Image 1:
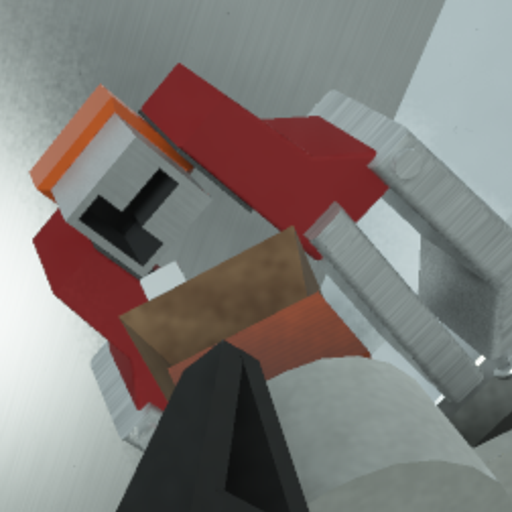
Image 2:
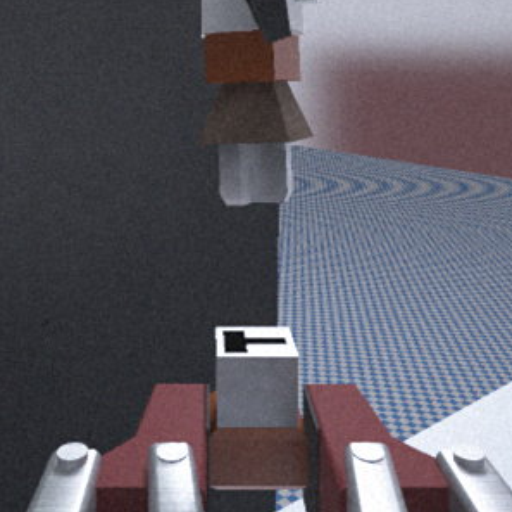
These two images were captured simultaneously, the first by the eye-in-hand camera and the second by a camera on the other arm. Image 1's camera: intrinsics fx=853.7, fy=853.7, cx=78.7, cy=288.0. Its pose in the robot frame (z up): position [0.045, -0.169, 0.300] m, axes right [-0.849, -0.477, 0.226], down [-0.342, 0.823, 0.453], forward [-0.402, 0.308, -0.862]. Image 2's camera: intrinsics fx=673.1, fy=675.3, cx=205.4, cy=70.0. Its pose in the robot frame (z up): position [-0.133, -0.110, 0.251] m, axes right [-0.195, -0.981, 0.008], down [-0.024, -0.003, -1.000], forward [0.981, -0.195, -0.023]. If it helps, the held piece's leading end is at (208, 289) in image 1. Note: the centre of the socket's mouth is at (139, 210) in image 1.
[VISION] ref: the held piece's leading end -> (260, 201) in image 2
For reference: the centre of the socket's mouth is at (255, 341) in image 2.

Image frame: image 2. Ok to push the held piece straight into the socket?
Not yet. Tilt the held piece's rear end 2 deg right, pivoting on its leading end. Twist it 22 deg counterclockwise, as seen from its rear end. Shift the held piece 1 mm left. Then guide it straight in.
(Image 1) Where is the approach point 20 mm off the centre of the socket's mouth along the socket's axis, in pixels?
(181, 269)
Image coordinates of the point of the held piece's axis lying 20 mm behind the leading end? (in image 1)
(268, 388)
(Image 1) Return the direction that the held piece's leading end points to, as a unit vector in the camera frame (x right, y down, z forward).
[-0.14, -0.45, 0.88]
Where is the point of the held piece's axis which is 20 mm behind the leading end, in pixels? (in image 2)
(256, 99)
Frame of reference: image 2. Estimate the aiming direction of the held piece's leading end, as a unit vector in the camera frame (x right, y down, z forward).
[0.04, 1.00, -0.05]
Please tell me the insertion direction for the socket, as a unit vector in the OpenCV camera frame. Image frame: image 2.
[0.00, 1.00, -0.03]
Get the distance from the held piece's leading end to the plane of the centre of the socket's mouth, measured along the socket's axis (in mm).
27
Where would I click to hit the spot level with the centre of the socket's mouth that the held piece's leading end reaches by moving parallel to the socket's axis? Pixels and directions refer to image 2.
(260, 341)
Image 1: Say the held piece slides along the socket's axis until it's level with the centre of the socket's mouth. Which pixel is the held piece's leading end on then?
(146, 204)
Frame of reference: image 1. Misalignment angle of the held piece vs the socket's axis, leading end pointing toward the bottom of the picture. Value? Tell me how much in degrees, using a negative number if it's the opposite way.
-1
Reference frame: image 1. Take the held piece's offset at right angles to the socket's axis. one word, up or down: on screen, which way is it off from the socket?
up
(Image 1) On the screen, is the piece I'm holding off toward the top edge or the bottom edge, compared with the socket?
top
